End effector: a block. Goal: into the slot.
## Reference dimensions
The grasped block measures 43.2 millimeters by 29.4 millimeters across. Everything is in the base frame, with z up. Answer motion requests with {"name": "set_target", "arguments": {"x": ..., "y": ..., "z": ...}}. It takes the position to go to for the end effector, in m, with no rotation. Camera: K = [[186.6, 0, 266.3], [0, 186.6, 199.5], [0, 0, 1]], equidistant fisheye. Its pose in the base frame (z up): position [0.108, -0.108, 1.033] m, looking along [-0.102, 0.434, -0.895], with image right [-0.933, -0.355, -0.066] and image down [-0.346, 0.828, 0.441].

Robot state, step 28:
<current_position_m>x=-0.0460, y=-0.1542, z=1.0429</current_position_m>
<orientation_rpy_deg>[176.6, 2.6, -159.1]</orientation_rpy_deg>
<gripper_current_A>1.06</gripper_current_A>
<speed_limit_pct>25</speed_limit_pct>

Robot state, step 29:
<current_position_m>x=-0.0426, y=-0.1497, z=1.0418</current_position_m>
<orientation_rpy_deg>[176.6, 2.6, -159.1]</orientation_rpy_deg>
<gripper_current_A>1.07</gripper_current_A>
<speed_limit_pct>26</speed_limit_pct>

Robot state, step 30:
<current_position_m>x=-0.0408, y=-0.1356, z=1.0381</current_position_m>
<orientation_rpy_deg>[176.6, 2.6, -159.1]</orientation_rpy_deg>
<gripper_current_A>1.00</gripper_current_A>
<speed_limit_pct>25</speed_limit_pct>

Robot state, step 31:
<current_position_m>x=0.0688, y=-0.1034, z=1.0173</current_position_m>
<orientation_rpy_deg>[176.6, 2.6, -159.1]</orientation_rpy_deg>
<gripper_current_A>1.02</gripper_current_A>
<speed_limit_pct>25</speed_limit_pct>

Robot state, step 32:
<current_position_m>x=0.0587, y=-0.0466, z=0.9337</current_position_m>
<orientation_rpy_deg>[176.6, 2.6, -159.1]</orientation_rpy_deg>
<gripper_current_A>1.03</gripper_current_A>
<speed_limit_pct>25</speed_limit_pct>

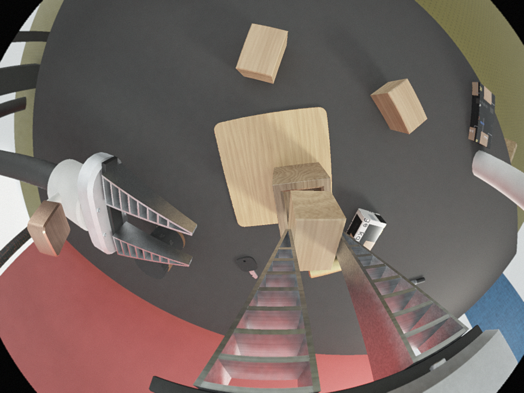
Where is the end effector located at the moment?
x=0.0587, y=-0.0466, z=0.9337
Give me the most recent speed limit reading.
25%
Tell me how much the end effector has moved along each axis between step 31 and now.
x=-0.0101, y=0.0568, z=-0.0836
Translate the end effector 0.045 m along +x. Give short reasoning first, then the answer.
Now at x=0.0587, y=-0.0466, z=0.9337
Move by x=0.0450, y=0.0000, z=0.0000
x: 0.0587 + 0.0450 = 0.1037
y: -0.0466 + 0.0000 = -0.0466
z: 0.9337 + 0.0000 = 0.9337
Answer: {"name": "set_target", "arguments": {"x": 0.1037, "y": -0.0466, "z": 0.9337}}
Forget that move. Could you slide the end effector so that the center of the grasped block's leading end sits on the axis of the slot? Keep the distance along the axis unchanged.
{"name": "set_target", "arguments": {"x": 0.0568, "y": -0.0405, "z": 0.9337}}
